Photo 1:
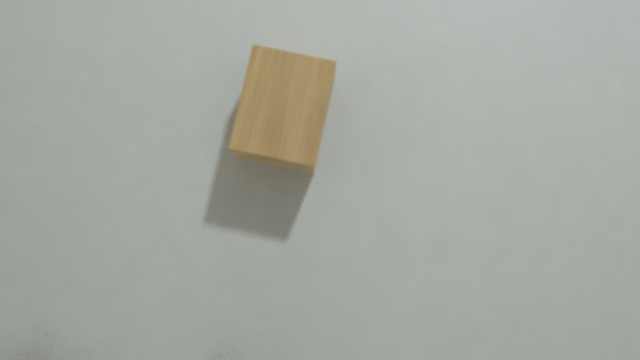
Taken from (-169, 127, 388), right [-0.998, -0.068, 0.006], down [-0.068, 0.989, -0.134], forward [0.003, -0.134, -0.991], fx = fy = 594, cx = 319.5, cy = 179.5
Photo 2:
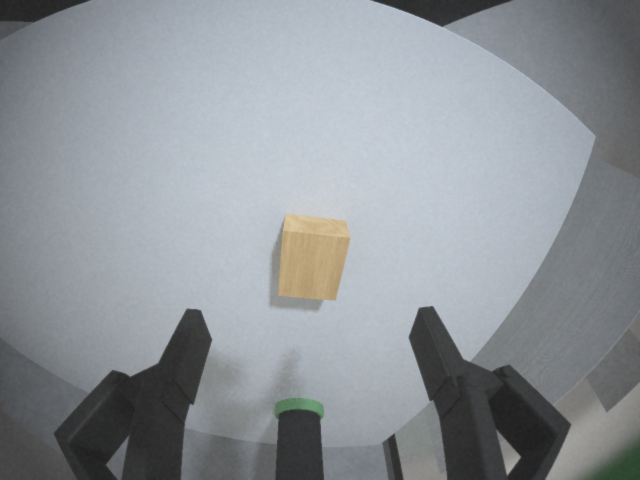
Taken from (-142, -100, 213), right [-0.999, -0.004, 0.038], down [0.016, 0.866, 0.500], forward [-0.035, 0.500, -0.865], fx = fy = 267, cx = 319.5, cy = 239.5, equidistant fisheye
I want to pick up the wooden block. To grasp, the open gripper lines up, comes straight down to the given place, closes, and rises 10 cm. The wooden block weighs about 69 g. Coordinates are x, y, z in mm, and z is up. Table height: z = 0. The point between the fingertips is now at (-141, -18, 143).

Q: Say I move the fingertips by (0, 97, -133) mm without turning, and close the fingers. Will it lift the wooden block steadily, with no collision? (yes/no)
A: no

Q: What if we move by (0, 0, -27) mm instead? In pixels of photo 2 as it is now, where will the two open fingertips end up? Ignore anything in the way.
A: (222, 284) and (396, 282)

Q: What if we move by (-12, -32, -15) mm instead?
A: (228, 240) and (443, 239)
